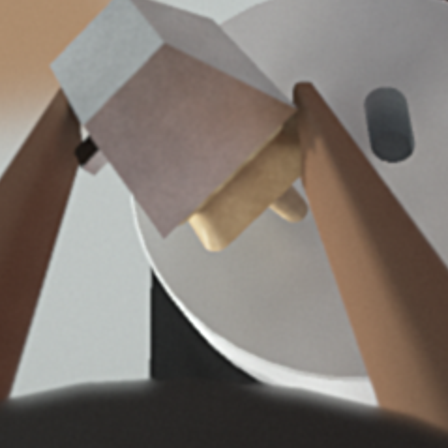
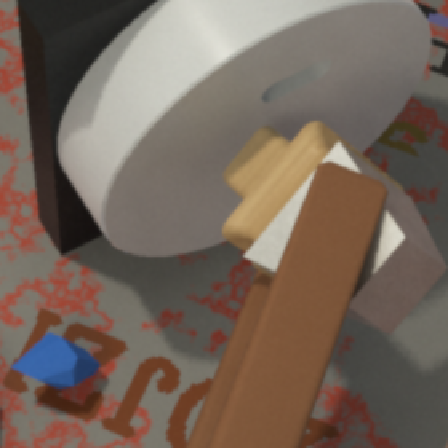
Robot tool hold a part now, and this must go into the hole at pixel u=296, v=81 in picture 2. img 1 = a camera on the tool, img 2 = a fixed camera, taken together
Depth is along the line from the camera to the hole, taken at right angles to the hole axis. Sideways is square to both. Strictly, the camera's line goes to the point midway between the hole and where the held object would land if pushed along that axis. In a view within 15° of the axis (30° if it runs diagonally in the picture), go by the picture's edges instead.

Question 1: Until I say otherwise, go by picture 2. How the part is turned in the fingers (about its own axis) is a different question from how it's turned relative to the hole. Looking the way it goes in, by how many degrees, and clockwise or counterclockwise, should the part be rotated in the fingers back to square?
It should be rotated 30° clockwise back to square.
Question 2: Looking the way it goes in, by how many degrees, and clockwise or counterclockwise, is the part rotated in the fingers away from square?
It's rotated 30° counterclockwise away from square.
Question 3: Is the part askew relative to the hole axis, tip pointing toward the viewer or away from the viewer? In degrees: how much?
19° away
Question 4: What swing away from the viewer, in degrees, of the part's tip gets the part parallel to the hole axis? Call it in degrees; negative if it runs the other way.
-19
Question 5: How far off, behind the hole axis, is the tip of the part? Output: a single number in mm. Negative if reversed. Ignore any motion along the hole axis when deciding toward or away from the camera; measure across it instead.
+3
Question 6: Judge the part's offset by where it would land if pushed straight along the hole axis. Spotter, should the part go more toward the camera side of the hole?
Yes
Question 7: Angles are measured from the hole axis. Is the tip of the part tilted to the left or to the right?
The tip is tilted to the left.
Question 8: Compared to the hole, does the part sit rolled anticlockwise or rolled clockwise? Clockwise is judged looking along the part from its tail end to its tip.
Anticlockwise
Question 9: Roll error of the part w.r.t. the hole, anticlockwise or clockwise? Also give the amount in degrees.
31° anticlockwise
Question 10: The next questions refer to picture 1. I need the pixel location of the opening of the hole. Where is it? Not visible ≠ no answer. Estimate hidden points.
[237, 141]
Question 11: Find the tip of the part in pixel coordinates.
[282, 192]
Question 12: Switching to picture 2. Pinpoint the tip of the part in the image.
[247, 153]
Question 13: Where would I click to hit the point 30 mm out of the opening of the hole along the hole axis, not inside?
[363, 172]
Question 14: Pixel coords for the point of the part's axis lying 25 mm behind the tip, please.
[305, 205]
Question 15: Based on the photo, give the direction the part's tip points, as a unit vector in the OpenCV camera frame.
[-0.47, -0.53, 0.70]
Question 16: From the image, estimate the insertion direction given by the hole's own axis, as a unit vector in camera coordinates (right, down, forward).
[-0.47, -0.78, 0.42]
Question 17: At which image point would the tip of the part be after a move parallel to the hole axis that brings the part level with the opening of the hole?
[233, 133]
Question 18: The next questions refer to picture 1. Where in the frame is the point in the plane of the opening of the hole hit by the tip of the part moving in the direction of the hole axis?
[287, 205]
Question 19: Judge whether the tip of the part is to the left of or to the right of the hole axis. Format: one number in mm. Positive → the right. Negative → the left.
+5
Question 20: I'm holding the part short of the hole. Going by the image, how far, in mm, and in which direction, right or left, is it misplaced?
5 mm, right
